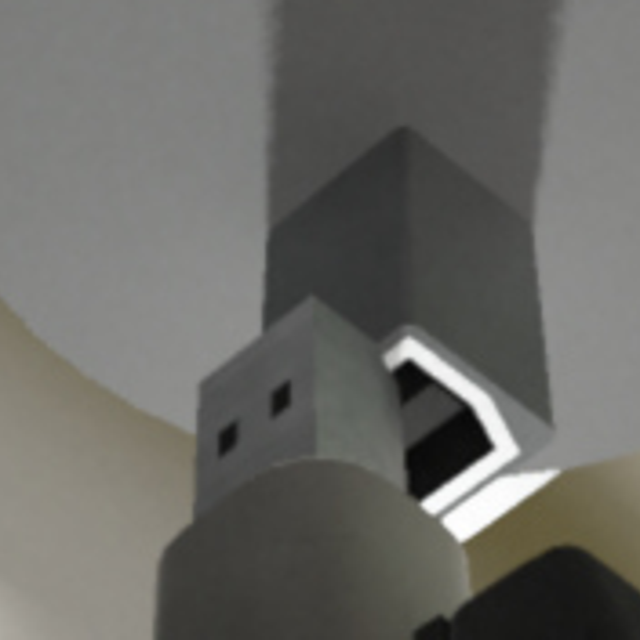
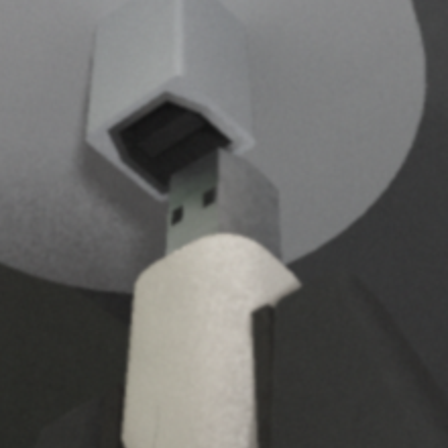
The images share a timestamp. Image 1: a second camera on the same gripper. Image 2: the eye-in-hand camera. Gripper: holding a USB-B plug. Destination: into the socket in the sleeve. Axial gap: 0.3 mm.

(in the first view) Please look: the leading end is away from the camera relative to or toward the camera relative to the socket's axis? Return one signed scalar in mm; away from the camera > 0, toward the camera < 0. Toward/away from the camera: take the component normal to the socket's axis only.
-4.6
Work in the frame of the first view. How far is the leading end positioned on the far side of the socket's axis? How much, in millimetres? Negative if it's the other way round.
-4.6
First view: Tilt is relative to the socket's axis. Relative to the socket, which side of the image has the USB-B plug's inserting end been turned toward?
Left
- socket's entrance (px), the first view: (404, 439)
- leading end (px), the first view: (306, 374)
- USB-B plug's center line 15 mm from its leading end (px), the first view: (312, 615)
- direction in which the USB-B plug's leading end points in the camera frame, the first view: [-0.01, -0.48, 0.88]
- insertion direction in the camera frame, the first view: [0.02, -0.48, 0.88]
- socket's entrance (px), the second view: (170, 140)
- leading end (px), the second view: (219, 183)
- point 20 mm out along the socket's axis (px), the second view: (169, 327)
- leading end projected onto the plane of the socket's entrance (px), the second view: (219, 180)
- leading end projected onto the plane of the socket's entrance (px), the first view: (307, 370)
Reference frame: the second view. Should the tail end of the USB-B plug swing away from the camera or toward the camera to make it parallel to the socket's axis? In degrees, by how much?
0°
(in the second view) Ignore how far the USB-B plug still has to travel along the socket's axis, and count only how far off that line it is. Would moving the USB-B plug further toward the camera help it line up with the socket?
Yes
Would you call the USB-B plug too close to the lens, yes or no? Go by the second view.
No
